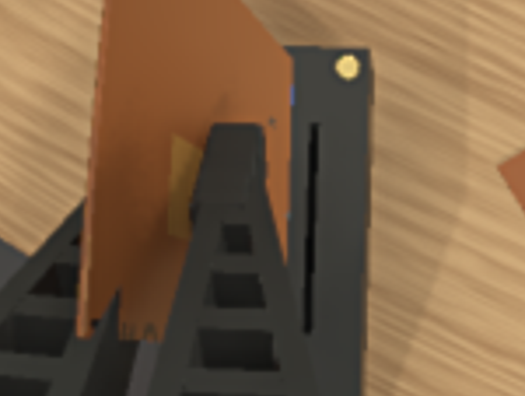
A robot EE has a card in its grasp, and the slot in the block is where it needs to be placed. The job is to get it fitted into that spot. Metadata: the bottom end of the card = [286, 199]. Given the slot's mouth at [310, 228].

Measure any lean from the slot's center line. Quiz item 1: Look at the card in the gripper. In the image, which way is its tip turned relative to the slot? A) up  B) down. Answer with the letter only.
B

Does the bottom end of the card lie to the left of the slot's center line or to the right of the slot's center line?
Right

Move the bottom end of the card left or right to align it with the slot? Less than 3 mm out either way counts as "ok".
ok

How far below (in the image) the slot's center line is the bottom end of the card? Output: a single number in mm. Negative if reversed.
-5.5

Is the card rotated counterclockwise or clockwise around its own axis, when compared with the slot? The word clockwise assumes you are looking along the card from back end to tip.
Counterclockwise

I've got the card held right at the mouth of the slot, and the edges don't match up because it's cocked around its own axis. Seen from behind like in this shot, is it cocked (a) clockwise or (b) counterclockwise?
b

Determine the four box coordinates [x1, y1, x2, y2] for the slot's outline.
[302, 123, 319, 334]

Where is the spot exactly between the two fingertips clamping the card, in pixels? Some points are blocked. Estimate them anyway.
[202, 148]

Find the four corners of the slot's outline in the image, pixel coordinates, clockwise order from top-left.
[309, 123], [319, 123], [312, 334], [302, 334]

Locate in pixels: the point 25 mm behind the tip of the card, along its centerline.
[249, 178]

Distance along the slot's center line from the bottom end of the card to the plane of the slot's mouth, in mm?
Can't tell exactly when looking along the axis: roughly 61 to 88 mm. A look from the side would settle it.

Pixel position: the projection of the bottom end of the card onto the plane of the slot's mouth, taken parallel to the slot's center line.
[319, 208]

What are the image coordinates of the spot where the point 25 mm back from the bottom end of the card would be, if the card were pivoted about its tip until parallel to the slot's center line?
[268, 194]
